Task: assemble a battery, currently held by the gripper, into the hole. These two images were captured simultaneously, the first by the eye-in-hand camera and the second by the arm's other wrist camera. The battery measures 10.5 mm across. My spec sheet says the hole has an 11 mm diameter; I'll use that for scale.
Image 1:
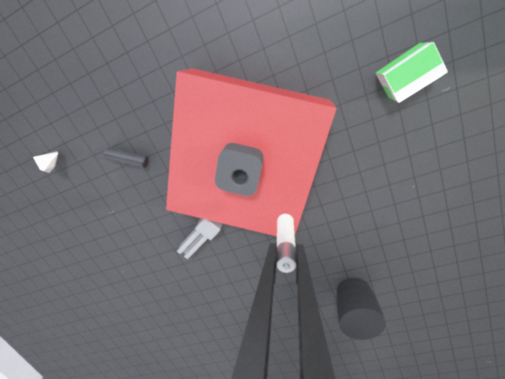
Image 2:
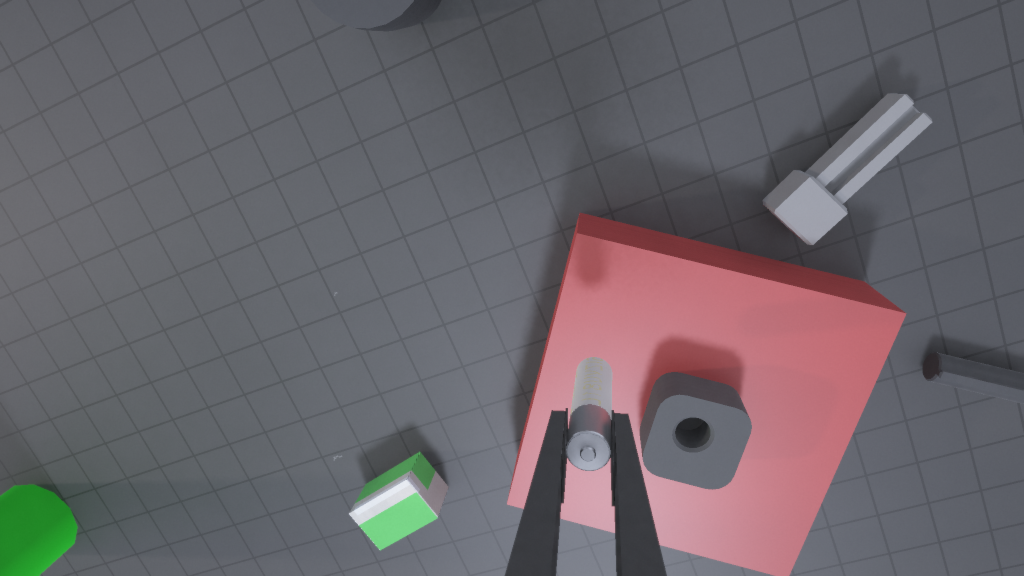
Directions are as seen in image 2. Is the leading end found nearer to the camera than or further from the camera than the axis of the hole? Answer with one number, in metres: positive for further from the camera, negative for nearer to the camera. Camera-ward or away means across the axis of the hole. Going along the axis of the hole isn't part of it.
-0.030
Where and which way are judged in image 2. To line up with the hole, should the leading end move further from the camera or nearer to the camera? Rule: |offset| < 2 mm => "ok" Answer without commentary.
Further
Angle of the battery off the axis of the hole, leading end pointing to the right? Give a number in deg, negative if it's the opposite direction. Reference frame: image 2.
1
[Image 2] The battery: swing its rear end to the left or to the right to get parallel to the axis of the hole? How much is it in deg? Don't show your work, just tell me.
1° right
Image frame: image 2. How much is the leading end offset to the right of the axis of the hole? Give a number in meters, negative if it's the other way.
-0.027
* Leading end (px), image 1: (285, 220)
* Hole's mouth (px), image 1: (239, 177)
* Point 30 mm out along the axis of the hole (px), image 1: (231, 198)
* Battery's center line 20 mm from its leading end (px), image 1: (285, 238)
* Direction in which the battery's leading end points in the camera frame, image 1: [0.09, -0.44, 0.89]
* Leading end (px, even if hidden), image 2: (594, 373)
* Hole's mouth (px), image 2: (693, 434)
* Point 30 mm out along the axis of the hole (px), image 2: (708, 491)
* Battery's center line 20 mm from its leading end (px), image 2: (591, 404)
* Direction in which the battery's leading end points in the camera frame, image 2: [0.15, -0.29, 0.95]
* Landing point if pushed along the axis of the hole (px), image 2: (594, 357)
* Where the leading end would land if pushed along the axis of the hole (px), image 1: (285, 211)
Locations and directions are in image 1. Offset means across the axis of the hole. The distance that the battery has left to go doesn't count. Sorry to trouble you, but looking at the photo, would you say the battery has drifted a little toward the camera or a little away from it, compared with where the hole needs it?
away
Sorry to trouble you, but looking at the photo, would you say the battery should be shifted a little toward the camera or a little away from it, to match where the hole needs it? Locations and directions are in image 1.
toward
